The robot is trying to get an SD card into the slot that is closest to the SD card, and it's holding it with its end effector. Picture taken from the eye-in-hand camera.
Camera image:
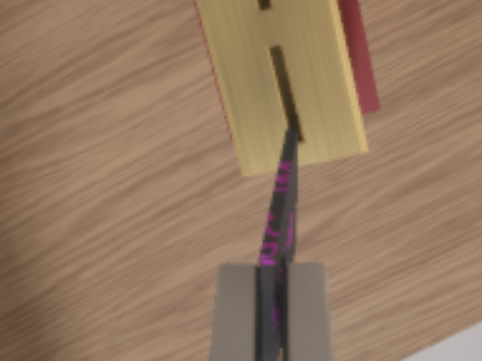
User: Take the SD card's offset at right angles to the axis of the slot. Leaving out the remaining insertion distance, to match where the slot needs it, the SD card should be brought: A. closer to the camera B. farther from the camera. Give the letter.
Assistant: A

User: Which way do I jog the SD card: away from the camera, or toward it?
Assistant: toward

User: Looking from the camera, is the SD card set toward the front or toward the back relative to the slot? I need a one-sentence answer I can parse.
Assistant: It is set toward the back.

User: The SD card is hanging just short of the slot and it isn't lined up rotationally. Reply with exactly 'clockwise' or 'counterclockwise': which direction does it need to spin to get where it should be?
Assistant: counterclockwise

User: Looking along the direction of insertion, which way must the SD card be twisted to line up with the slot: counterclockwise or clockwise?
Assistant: counterclockwise

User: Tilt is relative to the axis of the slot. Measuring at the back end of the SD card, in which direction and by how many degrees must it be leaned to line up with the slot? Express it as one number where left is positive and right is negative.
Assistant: -7.7°

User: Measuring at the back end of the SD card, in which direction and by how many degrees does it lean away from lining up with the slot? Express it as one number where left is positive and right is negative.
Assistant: +7.7°
